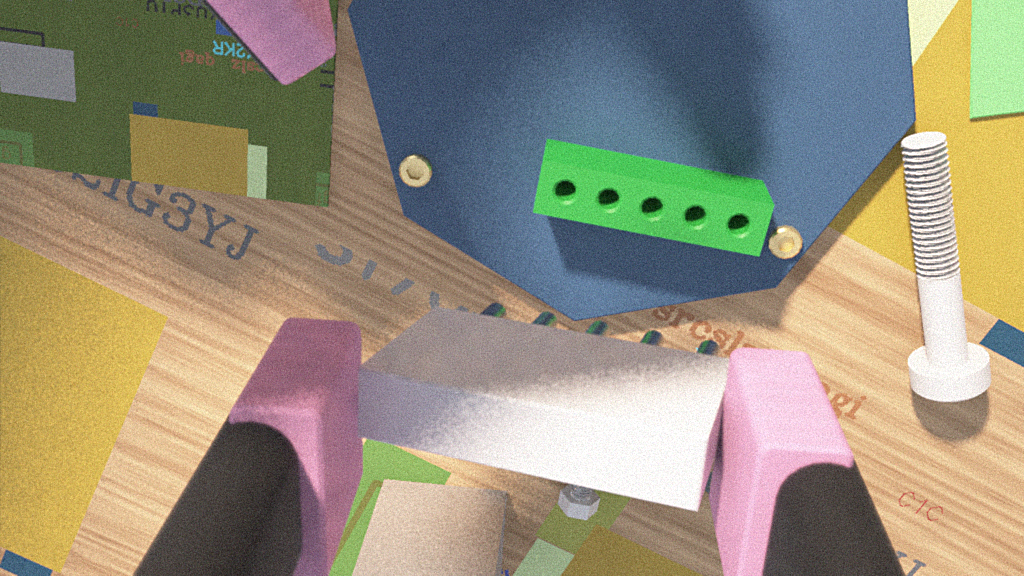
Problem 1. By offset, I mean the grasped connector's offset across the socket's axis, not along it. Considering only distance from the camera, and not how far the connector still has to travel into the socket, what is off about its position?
It is too far from the camera
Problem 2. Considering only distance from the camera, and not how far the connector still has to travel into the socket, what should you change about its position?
Move it closer to the camera
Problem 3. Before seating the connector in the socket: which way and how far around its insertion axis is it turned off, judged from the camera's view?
counterclockwise 7°
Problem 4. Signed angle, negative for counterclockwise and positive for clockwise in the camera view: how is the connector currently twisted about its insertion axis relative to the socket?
-7°
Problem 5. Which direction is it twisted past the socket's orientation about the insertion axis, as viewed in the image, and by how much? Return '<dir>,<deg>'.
counterclockwise,7
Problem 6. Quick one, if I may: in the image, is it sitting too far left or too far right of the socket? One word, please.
left
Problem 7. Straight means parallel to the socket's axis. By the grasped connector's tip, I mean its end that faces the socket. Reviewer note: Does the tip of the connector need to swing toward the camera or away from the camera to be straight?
The tip needs to swing 8° toward the camera.
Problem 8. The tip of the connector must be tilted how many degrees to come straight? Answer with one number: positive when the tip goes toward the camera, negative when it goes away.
+8°
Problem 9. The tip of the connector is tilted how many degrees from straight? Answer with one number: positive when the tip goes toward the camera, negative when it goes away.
-8°
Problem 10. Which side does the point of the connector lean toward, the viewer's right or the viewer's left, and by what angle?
The viewer's right, 13°
